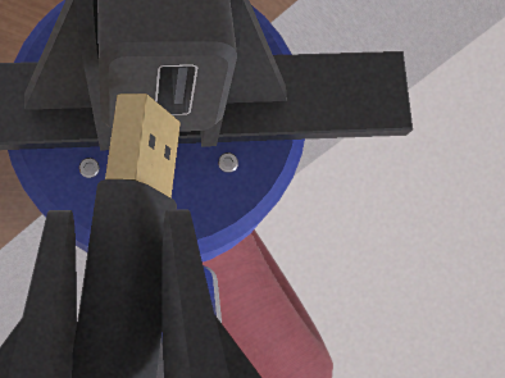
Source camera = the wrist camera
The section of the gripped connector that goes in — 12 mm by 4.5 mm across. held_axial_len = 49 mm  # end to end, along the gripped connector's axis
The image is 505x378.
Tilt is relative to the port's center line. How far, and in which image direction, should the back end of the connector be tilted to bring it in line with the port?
11° to the right
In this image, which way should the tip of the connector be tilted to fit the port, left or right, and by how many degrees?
Left, 11 degrees
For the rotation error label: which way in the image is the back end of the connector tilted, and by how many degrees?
Left, 11°
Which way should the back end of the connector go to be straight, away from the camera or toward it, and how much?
Toward the camera, 14 degrees.
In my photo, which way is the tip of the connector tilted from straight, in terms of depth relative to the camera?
Toward the camera
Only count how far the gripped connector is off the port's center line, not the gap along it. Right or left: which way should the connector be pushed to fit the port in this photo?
It should be pushed to the right.
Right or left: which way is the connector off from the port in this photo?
It's off to the left.
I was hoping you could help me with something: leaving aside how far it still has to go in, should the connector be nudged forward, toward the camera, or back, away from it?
back
